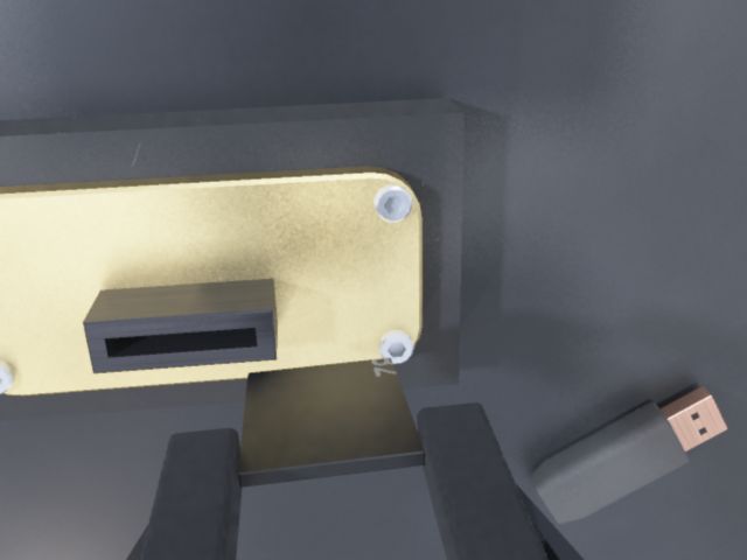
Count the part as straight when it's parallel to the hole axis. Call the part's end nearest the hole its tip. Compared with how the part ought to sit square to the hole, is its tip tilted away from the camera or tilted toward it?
Away from the camera

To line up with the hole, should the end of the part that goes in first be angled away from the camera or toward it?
toward

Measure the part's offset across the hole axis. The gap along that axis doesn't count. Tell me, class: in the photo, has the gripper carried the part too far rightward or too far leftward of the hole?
It has carried it too far rightward.
